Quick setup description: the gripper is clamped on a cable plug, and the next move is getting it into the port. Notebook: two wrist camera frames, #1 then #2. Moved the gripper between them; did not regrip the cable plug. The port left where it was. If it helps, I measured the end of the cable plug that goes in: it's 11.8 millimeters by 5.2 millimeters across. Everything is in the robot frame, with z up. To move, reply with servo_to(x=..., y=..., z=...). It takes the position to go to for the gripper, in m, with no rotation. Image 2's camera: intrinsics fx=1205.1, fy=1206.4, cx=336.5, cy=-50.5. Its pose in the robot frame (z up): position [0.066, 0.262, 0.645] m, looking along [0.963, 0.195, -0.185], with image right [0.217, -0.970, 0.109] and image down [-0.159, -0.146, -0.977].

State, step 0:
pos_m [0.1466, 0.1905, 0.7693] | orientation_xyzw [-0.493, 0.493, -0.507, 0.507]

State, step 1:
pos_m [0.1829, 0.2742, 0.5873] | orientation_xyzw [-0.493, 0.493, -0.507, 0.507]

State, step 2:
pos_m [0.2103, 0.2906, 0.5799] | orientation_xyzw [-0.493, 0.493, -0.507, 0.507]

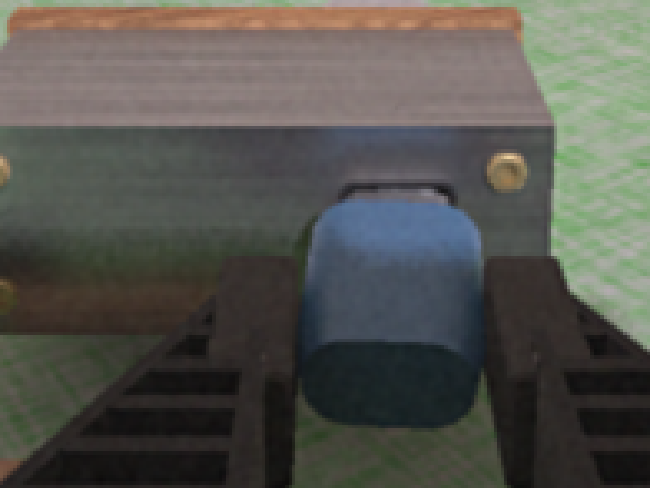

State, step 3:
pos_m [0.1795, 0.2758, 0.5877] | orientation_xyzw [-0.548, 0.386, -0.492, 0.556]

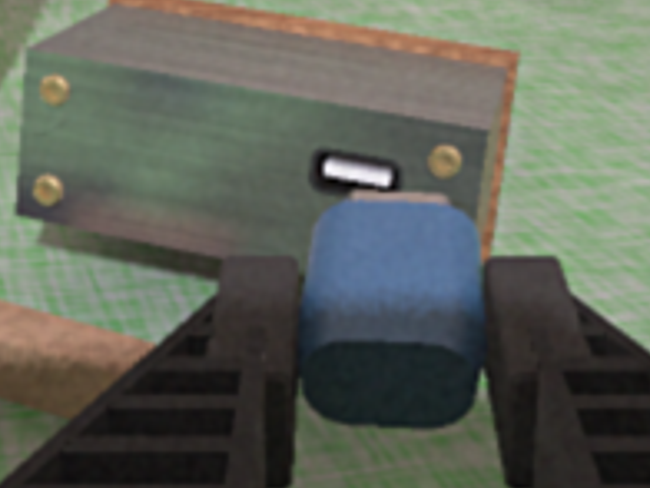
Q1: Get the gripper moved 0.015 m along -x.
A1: servo_to(x=0.1645, y=0.2758, z=0.5877)

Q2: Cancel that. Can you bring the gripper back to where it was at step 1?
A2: servo_to(x=0.1829, y=0.2742, z=0.5873)

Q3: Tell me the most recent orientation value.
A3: [-0.548, 0.386, -0.492, 0.556]
